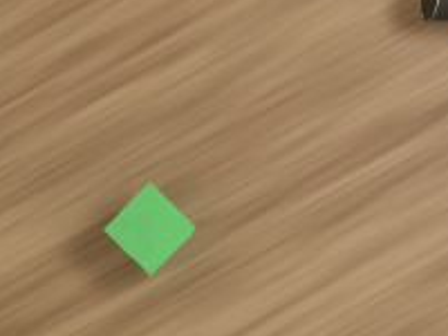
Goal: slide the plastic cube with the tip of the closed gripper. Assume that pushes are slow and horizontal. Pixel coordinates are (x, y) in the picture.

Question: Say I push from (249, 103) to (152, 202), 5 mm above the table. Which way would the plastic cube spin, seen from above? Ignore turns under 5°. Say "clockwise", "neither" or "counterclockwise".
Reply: counterclockwise
